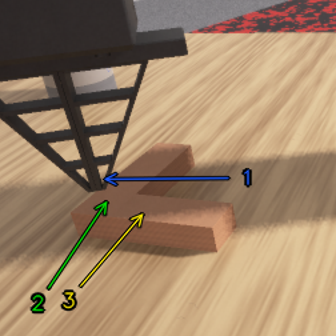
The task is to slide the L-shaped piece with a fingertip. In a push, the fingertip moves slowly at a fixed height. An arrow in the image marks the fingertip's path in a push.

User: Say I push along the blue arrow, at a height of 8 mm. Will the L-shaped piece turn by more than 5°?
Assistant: Yes
